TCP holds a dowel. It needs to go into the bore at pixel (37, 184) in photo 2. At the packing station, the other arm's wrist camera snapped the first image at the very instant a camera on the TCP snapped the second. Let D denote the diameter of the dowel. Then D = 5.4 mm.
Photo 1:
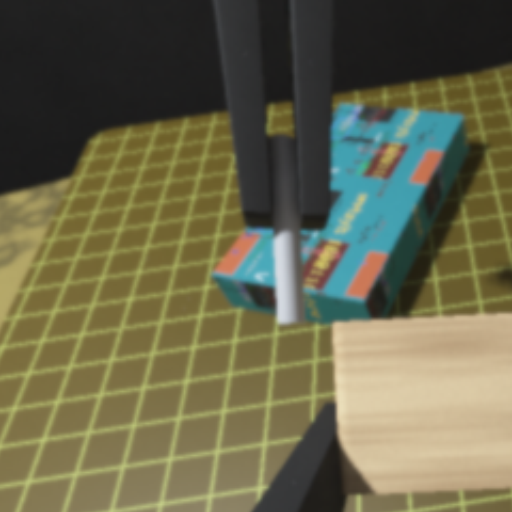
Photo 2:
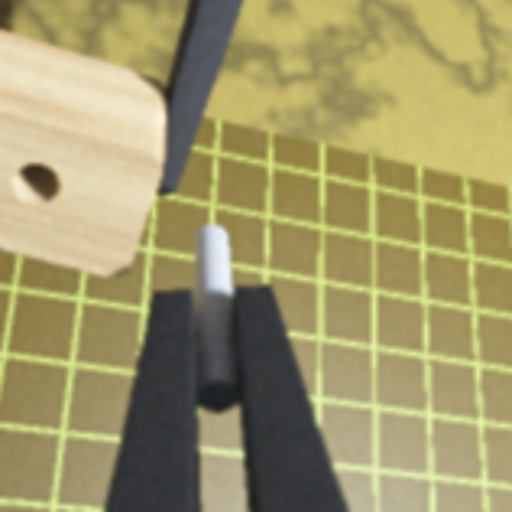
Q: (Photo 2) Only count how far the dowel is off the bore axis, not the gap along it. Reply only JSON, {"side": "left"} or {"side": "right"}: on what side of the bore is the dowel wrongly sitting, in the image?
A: {"side": "right"}
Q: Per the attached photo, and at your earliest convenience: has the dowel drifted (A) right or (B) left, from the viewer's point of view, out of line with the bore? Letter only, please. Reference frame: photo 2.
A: A
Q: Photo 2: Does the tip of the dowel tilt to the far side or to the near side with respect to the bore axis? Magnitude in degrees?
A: near side, 0.1°
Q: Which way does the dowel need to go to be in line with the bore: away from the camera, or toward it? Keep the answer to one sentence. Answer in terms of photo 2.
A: It needs to go toward the camera.
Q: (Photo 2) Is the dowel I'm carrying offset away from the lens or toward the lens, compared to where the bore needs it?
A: It's offset away from the lens.
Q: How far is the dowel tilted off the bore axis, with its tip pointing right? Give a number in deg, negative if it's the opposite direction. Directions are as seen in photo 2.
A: 0.3
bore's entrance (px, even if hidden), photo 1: (431, 321)
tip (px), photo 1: (292, 323)
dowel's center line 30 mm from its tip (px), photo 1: (284, 178)
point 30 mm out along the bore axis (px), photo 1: (424, 175)
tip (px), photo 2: (210, 239)
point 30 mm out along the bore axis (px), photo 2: (2, 292)
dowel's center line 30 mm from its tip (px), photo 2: (215, 356)
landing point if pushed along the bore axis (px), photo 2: (210, 236)
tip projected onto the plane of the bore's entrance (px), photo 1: (292, 328)
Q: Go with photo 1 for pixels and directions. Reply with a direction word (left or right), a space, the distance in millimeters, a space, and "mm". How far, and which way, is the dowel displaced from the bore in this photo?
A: left 28.2 mm
